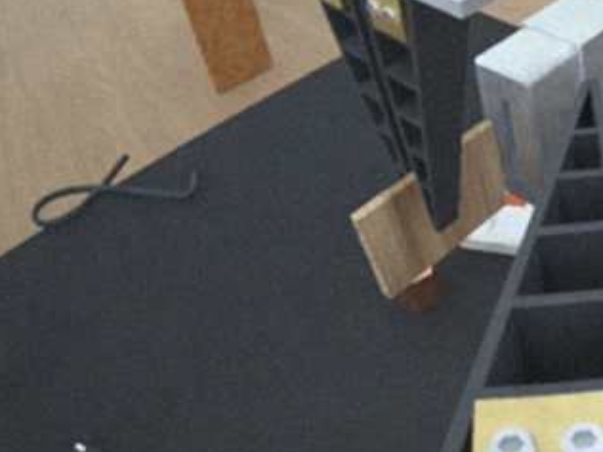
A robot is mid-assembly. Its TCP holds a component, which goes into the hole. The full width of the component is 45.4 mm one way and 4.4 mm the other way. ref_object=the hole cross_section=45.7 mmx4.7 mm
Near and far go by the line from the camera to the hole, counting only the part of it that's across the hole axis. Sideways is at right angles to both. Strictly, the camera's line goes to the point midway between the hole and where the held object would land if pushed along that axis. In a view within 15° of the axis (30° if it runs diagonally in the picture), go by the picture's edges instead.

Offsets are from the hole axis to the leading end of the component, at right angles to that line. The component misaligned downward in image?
Yes
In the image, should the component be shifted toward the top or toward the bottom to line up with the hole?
Toward the top
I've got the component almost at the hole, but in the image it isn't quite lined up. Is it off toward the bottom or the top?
bottom
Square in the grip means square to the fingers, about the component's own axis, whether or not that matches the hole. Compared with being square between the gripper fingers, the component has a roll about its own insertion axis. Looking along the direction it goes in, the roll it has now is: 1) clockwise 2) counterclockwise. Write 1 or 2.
2
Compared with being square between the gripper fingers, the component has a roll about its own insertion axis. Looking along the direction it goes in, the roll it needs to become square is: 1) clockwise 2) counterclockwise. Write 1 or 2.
1
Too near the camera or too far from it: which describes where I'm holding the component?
Too far from it.
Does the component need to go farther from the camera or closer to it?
Closer to the camera, by 5.2 mm.
